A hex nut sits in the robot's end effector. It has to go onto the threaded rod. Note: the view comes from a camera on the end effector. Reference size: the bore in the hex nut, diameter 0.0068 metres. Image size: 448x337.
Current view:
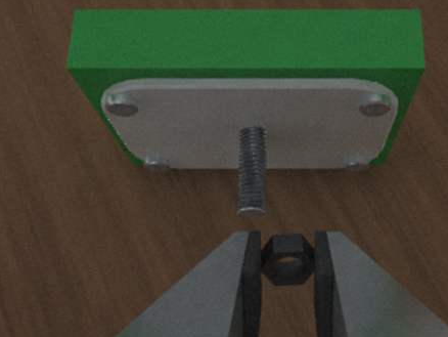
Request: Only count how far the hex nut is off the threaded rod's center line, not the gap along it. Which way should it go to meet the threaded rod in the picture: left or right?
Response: Left
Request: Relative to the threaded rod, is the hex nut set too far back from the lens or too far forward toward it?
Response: Too far forward toward the lens, 1.1 mm.
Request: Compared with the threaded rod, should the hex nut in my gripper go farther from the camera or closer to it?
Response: It should go farther from the camera.
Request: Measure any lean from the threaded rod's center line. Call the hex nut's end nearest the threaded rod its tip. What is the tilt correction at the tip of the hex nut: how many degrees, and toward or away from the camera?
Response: 31° toward the camera
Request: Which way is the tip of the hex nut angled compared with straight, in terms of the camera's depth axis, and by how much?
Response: Away from the camera, 31°
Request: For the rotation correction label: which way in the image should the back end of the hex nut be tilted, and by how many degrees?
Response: Left, 2°
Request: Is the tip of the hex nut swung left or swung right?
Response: It's swung left.
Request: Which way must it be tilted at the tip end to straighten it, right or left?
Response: right
